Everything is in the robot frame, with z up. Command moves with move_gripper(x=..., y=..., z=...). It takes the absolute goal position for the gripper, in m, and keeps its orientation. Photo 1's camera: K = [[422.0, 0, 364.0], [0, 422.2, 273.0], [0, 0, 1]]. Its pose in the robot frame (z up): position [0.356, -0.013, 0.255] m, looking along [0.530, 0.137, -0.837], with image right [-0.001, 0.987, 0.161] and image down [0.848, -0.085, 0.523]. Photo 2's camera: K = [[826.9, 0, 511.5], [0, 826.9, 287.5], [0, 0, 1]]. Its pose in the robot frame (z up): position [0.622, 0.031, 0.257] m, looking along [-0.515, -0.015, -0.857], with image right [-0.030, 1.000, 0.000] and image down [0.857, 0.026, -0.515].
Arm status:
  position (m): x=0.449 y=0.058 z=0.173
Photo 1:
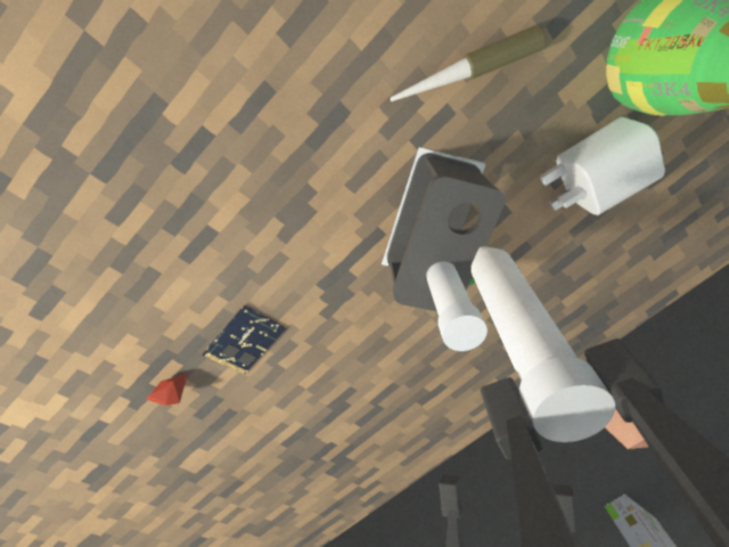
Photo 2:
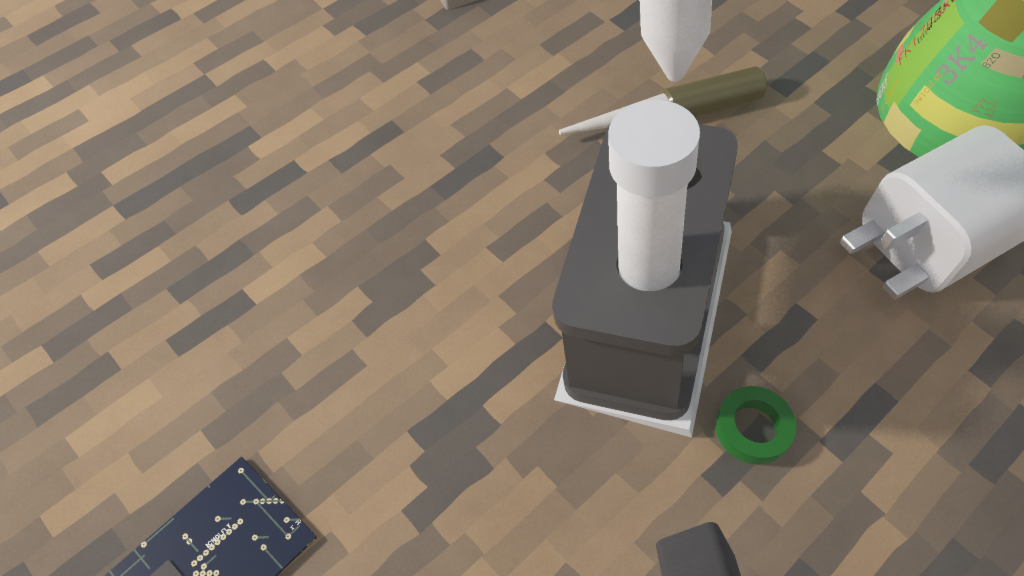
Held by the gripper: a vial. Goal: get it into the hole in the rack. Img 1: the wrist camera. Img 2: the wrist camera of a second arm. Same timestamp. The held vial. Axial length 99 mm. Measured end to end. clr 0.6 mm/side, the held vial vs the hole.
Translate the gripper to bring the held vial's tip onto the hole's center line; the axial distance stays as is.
move_gripper(x=0.449, y=0.059, z=0.173)
